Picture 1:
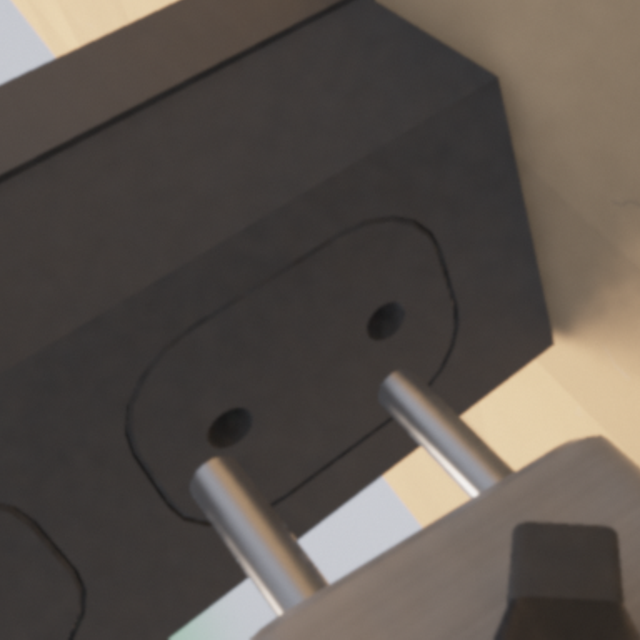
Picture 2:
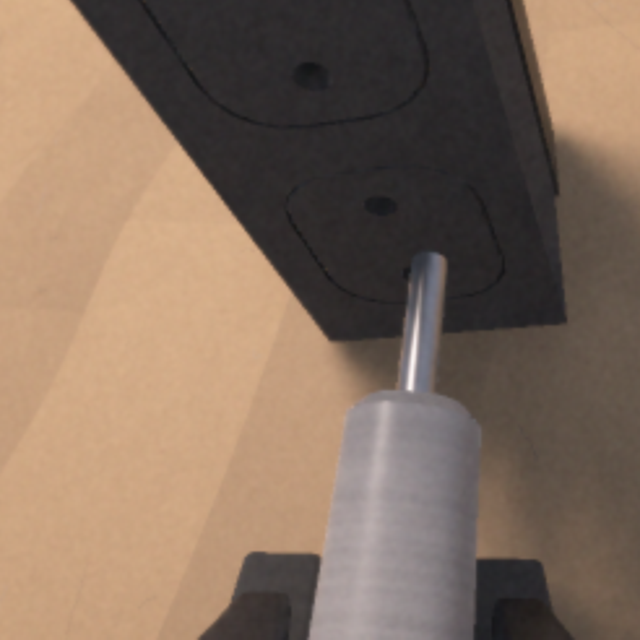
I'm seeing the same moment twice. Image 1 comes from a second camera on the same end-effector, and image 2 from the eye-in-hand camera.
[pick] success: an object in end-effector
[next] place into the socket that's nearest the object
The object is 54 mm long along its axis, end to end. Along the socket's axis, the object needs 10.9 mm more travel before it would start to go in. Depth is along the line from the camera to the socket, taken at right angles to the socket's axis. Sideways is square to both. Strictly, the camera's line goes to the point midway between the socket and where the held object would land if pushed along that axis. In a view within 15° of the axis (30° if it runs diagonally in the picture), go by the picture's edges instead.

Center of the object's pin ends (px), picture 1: [308, 425]
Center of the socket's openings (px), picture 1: [311, 372]
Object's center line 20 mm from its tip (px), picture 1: [439, 578]
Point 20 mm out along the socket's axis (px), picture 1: [416, 496]
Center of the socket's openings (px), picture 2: [399, 242]
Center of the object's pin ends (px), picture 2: [427, 292]
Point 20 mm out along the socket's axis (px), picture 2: [386, 379]
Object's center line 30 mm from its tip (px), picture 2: [399, 572]
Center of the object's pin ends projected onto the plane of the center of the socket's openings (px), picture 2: [431, 221]
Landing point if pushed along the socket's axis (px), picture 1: [255, 359]
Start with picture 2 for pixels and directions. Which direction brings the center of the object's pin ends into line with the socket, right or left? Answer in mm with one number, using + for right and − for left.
-4.5
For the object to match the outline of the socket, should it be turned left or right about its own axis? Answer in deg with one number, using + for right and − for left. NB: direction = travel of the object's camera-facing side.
-17
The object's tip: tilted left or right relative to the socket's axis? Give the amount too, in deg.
Right, 2 degrees
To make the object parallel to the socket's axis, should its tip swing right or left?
Left
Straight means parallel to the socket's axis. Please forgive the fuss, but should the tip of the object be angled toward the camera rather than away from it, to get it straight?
No
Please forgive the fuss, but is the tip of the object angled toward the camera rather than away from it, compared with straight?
Yes
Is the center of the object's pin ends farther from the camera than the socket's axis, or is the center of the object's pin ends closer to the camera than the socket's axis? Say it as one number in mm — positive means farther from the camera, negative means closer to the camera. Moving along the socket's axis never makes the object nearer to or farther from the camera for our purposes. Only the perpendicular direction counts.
-6.1
